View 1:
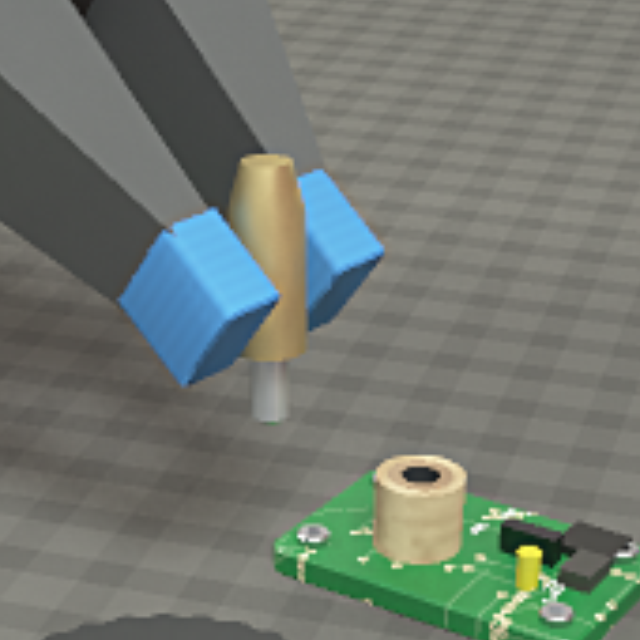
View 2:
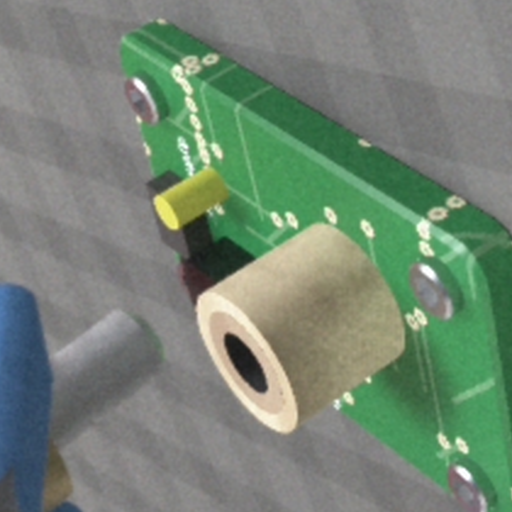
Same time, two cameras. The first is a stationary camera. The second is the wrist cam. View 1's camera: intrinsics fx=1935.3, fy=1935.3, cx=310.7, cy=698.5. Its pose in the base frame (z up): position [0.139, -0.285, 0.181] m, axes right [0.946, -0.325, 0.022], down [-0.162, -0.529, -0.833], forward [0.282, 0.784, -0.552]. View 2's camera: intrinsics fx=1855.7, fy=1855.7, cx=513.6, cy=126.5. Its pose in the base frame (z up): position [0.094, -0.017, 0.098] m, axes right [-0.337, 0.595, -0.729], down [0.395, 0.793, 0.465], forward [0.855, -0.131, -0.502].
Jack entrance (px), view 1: (420, 475)
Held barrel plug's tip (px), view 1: (269, 420)
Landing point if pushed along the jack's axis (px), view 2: (301, 238)
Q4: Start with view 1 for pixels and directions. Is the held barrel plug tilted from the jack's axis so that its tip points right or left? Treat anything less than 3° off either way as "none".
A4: none
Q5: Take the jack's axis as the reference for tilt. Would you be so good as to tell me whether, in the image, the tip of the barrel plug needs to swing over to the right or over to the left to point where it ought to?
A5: It needs to swing 1.6° over to the left.
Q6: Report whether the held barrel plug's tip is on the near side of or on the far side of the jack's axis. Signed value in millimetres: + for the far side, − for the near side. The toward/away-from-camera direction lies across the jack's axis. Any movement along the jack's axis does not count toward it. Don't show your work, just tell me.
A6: -11.3
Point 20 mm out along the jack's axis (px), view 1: (428, 355)
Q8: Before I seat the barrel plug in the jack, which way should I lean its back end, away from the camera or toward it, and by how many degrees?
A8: Toward the camera, by 4.3 degrees.
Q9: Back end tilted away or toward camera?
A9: away
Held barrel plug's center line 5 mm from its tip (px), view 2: (90, 377)
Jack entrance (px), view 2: (245, 362)
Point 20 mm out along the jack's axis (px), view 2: (47, 493)
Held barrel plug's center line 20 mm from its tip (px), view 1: (267, 287)
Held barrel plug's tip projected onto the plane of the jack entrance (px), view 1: (268, 503)
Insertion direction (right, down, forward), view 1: [-0.02, 0.83, 0.55]
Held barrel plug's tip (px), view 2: (146, 335)
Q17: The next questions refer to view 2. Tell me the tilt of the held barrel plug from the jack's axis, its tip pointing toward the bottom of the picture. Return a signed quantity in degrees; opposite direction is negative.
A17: -4.6
